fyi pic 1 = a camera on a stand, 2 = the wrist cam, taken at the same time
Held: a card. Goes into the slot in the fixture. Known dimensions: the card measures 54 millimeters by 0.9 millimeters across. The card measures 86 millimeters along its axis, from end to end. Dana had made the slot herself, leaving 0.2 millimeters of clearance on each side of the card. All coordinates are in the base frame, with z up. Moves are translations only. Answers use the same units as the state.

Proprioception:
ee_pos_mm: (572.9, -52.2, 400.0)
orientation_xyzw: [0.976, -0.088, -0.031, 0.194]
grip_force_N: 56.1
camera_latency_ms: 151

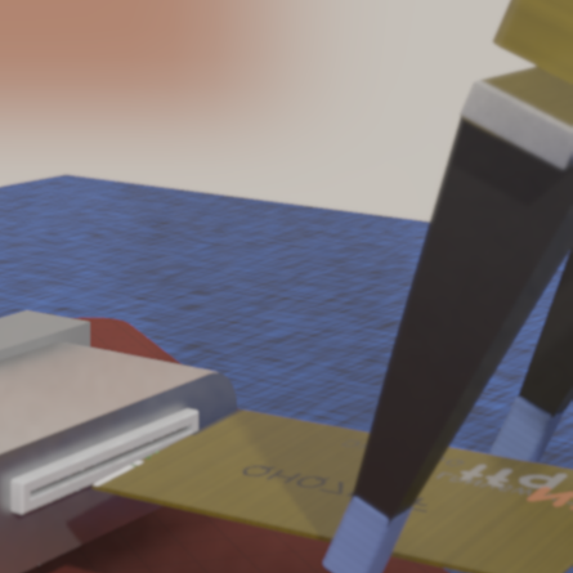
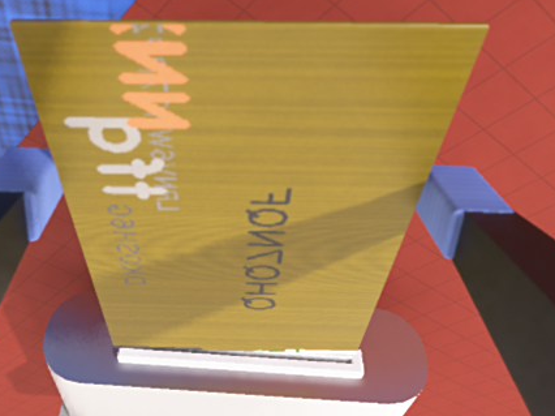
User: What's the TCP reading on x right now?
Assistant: 572.9 mm
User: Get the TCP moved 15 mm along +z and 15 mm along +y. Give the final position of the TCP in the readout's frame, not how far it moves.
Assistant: (572.9, -37.2, 415.0)
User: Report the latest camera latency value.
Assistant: 151 ms
